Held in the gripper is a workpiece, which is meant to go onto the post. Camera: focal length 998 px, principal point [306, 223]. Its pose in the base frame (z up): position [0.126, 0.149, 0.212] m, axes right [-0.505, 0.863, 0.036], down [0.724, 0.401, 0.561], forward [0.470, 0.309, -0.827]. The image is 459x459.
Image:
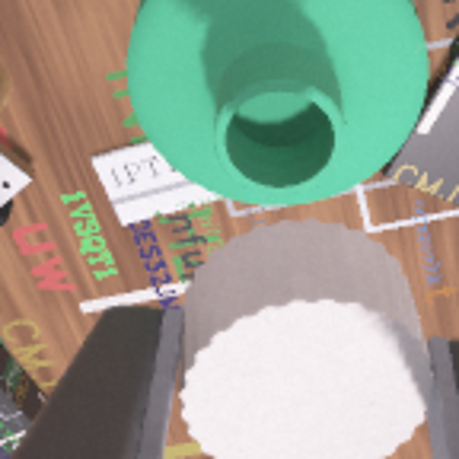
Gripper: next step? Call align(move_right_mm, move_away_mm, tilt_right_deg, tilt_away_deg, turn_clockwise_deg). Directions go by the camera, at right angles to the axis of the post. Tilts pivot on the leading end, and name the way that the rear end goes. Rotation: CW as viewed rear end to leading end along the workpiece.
align(-1.4, 1.4, -4, -1, 0)
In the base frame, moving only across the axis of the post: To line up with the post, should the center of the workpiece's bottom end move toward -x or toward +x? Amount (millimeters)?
1.9 mm +x
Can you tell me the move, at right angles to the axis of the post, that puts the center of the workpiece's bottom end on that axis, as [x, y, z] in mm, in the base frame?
[1.9, -0.5, 0.0]
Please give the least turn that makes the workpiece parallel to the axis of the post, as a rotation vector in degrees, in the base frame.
[4, 1, 0]
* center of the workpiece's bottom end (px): [296, 313]
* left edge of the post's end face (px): [215, 143]
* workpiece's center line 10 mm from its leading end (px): [305, 373]
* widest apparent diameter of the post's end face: 128 px
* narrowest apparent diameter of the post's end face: 111 px
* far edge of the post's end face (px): [282, 195]
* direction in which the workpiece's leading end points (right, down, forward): [-0.10, -0.58, 0.81]
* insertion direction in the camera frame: [-0.04, -0.56, 0.83]
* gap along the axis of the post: 43.4 mm
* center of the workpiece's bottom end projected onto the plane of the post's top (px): [288, 132]
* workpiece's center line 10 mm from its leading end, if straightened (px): [299, 371]
